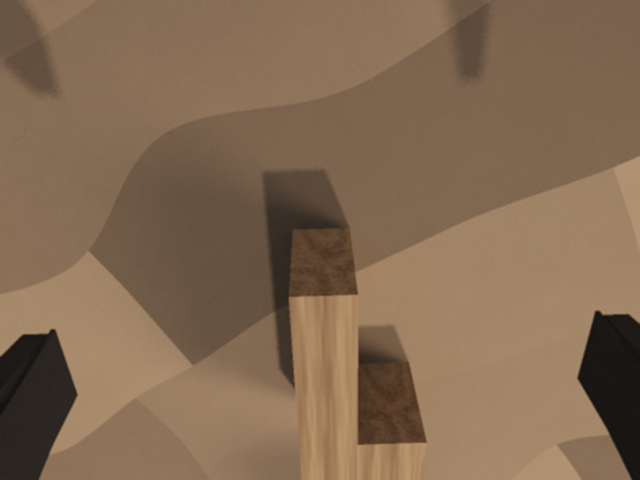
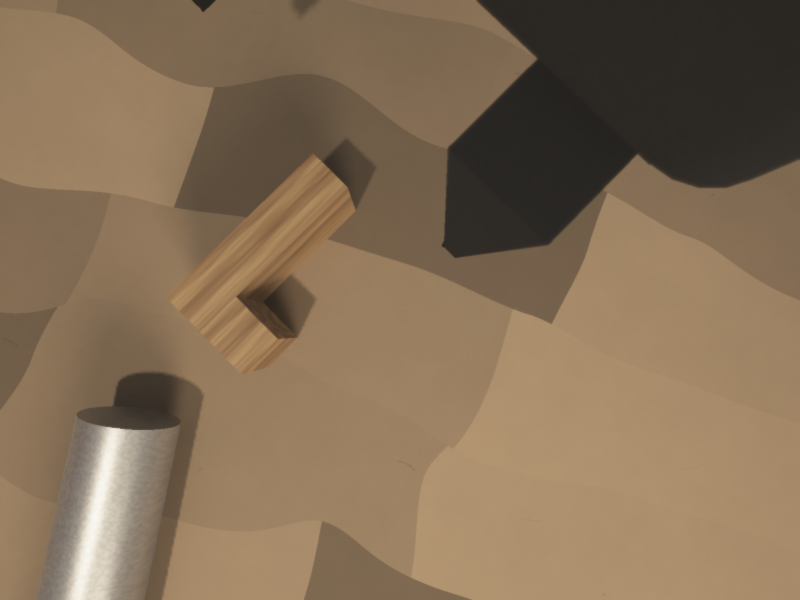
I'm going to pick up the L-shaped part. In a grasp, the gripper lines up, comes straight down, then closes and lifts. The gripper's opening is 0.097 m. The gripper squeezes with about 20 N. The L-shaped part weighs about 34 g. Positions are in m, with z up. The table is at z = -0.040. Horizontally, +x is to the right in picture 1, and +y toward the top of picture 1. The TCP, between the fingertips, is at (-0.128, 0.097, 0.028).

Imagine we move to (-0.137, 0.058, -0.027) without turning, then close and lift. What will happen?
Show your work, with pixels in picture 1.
Open fingertips: (136, 335) and (449, 324)
Their height above the table: 0.013 m
Way in: clear.
The fingers overlap it by 0.022 m from their tips.
Width at the pads: 0.019 m
Once gripped, the pads press on it head-on.
Weight: about 34 g
Center of mass: (339, 372), 0.014 m horizontally from the middle of where it's gripped
The pads can hold that.
Answer: It's held firmly, and lifts cleanly.

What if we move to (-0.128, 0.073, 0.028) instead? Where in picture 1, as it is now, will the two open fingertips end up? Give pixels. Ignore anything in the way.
(94, 451) and (557, 436)
